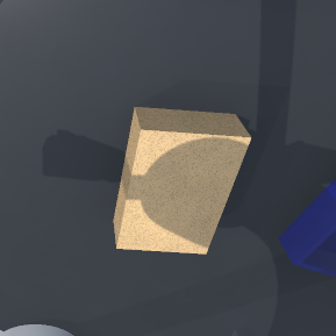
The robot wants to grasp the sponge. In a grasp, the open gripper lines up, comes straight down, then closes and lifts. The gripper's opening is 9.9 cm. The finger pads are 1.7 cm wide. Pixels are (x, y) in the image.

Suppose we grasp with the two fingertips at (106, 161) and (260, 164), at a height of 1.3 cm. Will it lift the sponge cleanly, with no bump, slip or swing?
Yes.
